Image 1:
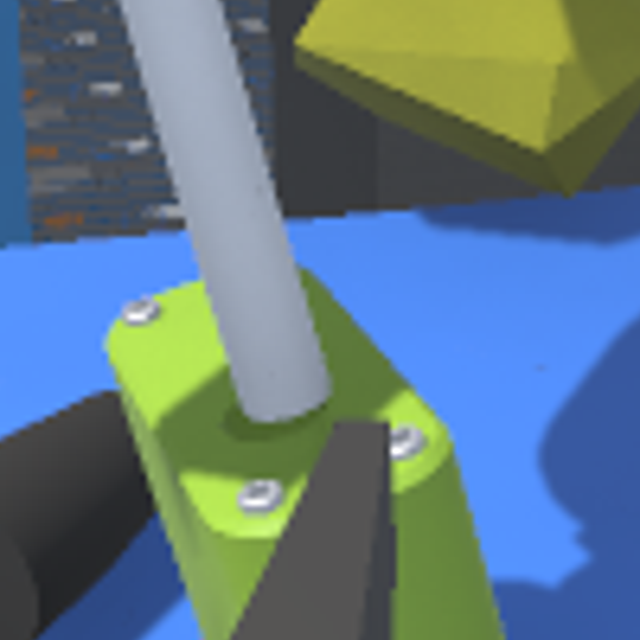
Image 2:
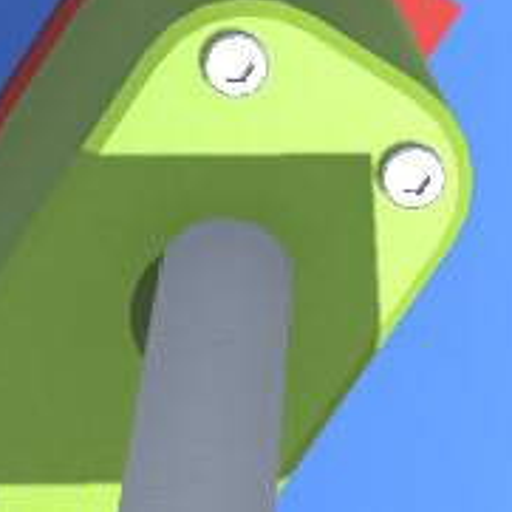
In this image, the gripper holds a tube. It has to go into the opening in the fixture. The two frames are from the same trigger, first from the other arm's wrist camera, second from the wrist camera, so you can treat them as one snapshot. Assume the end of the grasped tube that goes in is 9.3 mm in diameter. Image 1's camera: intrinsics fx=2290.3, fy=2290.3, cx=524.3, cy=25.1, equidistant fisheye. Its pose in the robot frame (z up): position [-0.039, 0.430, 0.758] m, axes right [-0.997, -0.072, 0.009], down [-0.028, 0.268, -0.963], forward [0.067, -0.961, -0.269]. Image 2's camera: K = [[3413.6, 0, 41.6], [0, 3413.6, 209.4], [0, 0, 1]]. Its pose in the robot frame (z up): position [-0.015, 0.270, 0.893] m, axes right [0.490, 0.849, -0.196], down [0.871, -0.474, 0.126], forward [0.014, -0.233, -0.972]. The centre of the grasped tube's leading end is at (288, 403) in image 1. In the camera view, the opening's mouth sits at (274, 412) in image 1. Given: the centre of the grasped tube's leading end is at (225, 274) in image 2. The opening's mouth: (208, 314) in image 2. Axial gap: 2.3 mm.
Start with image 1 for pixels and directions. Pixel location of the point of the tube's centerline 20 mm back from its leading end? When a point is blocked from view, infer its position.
(233, 219)
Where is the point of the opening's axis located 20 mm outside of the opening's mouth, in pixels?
(223, 240)
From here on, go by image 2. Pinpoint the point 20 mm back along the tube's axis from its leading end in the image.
(211, 393)
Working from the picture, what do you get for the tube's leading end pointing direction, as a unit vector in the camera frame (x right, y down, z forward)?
[0.10, -0.36, 0.93]
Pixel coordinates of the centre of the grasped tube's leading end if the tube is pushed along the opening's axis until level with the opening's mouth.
(224, 265)
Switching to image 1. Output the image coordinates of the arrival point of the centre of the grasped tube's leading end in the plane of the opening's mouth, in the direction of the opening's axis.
(294, 422)
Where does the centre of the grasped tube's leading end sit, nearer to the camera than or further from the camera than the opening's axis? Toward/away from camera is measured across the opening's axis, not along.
nearer
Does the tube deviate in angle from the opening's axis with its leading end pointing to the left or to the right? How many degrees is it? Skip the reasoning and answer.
0 degrees
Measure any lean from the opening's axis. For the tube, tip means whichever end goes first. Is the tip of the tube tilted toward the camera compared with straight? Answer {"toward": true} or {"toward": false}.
{"toward": true}
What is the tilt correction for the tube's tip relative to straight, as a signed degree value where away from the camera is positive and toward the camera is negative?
+9°
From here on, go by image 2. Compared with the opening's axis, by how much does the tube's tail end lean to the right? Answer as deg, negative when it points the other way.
-7
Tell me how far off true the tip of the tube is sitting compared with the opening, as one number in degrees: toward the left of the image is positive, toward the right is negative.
-7°
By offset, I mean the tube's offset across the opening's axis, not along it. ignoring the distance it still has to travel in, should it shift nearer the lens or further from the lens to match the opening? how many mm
further from the lens, 3.4 mm
